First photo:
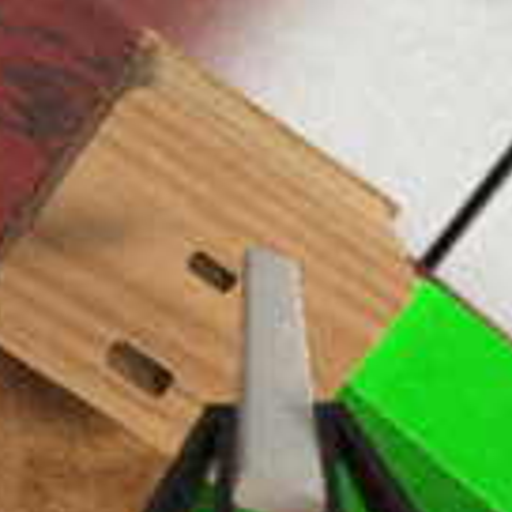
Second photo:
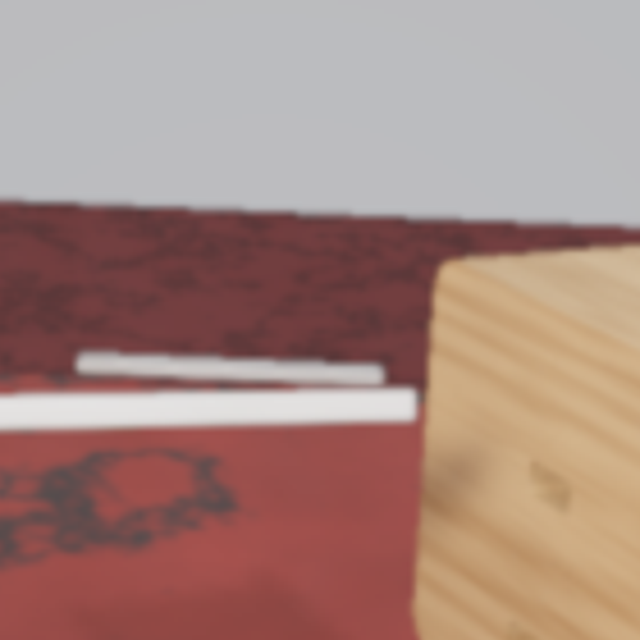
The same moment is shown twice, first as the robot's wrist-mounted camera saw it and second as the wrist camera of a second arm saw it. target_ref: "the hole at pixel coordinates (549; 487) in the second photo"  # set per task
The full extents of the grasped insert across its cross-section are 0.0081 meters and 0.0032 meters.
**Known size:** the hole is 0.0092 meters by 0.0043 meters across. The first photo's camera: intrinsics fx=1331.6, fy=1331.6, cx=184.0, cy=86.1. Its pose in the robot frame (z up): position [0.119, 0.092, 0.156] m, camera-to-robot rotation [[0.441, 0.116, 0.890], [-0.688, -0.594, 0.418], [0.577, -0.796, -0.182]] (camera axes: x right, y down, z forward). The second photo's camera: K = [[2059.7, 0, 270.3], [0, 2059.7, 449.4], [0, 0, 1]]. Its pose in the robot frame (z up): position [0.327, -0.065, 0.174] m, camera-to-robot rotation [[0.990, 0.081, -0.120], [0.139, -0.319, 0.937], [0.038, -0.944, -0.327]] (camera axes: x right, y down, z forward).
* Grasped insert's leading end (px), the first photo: [268, 263]
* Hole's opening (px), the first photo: [211, 272]
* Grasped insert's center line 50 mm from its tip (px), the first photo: [273, 370]
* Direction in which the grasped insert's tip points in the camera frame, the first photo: [0.05, -0.12, 0.99]
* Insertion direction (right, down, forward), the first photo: [0.01, -0.22, 0.98]
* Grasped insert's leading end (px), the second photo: [399, 405]
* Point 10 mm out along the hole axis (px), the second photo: [475, 497]
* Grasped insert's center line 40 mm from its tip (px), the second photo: [47, 411]
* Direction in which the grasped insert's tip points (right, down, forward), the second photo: [0.94, -0.02, 0.33]
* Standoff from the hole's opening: 22 mm
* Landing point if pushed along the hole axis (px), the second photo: [565, 387]
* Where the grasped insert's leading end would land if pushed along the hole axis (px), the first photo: [262, 220]
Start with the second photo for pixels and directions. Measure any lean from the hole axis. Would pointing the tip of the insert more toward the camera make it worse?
Yes
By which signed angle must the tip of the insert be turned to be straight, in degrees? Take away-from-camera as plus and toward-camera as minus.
+4°
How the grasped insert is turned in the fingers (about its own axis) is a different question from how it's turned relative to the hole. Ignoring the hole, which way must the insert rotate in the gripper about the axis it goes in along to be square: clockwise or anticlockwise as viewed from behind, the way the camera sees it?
anticlockwise
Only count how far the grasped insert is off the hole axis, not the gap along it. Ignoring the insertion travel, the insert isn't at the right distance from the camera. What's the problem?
It's too close to the camera.
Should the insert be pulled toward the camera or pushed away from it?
pushed
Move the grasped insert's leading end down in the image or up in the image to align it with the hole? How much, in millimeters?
Down, 11 mm
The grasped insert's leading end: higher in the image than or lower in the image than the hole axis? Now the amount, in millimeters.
Higher, 11 mm
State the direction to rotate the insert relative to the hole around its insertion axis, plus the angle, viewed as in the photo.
clockwise, 17°
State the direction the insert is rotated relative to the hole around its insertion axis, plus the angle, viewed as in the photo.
counterclockwise, 17°
